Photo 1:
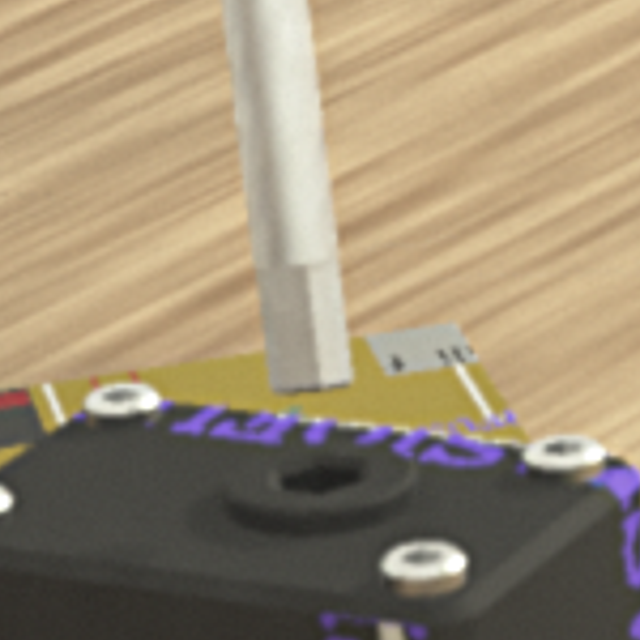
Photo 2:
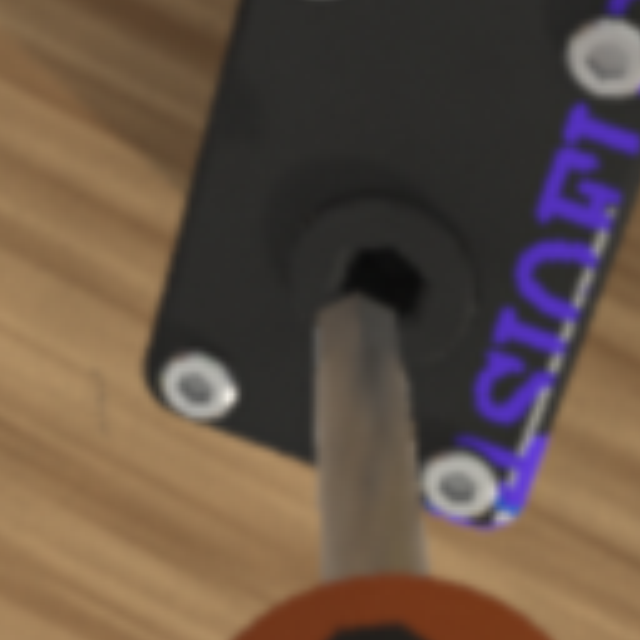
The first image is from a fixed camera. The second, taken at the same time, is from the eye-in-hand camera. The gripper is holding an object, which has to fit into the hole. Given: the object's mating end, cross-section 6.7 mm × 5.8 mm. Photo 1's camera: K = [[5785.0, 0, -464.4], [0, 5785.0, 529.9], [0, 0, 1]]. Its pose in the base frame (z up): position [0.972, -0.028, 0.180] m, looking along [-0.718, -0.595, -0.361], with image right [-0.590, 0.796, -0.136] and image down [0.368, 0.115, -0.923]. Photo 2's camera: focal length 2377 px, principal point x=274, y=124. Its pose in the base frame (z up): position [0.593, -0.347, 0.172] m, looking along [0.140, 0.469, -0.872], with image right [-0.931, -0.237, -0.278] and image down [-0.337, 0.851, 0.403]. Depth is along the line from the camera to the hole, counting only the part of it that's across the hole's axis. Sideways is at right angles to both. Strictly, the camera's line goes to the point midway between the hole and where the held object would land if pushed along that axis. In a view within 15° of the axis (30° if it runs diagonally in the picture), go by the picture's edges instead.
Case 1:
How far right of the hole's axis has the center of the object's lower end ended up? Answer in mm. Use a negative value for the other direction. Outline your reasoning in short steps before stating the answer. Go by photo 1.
Tip at x=312, y=390, hole at x=319, y=473
Gap along the axis ≈ 7.1 mm
Pushed straight in, it lands at x=320, y=474
Its miss has a component of 0.8 px right
Scale that way ≈ 12.85 px/mm
Offset = 0.8 / 12.85 = 0.1 mm
Answer: 0.1
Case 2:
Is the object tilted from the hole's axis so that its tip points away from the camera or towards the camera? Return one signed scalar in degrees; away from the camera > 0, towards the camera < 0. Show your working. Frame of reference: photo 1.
If it were straight, the object would be seen about 69° from end-on
It's seen about 87° from end-on
Its rear end leans 87 - 69 = 18° away from the camera, so its tip points towards the camera
Answer: -18
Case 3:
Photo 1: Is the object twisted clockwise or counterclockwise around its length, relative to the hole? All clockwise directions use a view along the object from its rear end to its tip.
counterclockwise
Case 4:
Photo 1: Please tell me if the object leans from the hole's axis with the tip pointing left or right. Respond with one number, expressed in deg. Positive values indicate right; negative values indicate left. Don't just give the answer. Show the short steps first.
Tip at x=312, y=390
30 mm back along its center line: x=265, y=8
If it were straight, that would be at x=277, y=23
The difference has a component of 11.1 px left
At about 13.11 px/mm, that's 11.1 / 13.11 = 0.8 mm
Its rear end leans asin(0.8 / 30) = 2° that way, so its tip points right
Answer: 2
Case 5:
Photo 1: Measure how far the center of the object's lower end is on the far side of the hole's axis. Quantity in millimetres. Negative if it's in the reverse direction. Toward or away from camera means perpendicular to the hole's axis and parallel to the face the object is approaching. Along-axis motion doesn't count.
-0.1
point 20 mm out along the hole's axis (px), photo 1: x=296, y=234
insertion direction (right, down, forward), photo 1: [0.14, 0.92, 0.36]
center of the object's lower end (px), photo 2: x=355, y=330
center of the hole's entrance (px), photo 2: x=379, y=287
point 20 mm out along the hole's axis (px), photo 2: x=312, y=416
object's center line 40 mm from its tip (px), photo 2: x=377, y=592
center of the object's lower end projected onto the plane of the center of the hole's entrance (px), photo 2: x=378, y=288
